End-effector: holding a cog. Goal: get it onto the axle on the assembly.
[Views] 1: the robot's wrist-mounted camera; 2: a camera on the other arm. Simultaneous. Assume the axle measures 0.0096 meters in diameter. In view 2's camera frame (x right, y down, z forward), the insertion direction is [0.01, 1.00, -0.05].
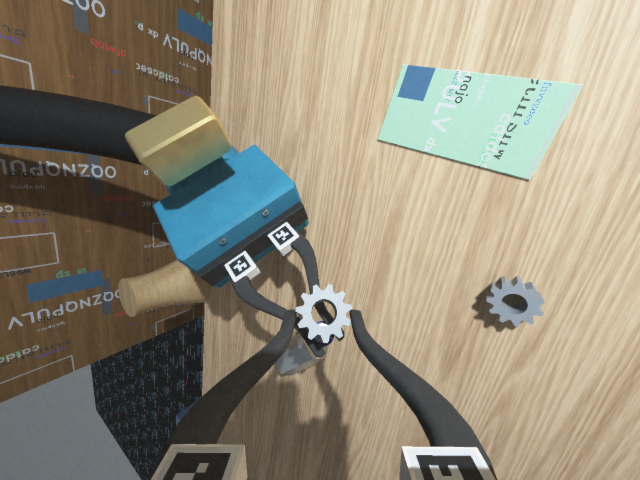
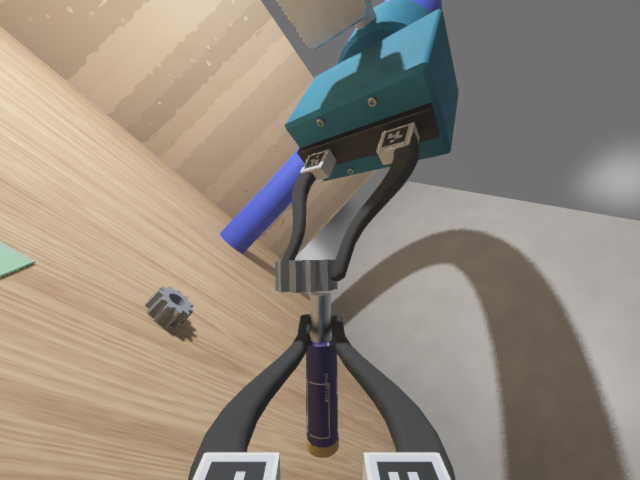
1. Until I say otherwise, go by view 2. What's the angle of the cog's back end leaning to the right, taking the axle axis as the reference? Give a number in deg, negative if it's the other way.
-1
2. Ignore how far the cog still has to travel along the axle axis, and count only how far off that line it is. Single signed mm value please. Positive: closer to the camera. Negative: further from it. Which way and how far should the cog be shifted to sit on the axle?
-7
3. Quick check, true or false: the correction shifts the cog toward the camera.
False
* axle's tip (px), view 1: (322, 333)
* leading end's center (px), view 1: (323, 313)
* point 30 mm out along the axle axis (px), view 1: (322, 332)
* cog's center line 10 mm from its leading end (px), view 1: (323, 312)
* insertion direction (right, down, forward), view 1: [0.01, 0.35, 0.94]
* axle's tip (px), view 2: (320, 294)
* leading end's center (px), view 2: (306, 289)
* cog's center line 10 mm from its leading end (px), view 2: (306, 266)
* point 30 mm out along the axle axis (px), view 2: (320, 230)
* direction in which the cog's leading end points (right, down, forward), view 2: [0.03, 0.99, -0.10]
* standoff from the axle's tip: 3 mm
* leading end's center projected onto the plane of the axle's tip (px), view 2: (306, 296)
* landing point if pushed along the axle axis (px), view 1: (323, 314)
